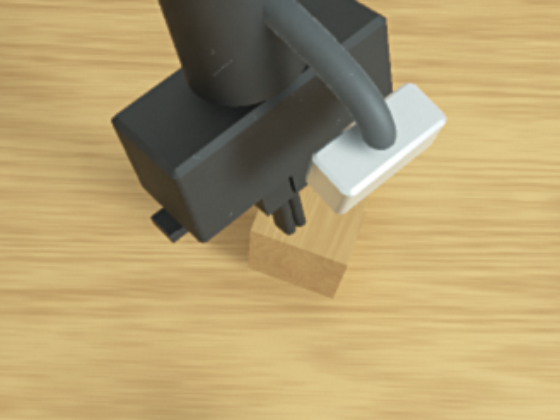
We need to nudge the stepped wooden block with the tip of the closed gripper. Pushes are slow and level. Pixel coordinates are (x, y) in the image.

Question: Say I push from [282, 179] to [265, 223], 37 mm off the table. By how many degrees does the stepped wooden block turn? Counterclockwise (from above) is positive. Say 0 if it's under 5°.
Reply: 26
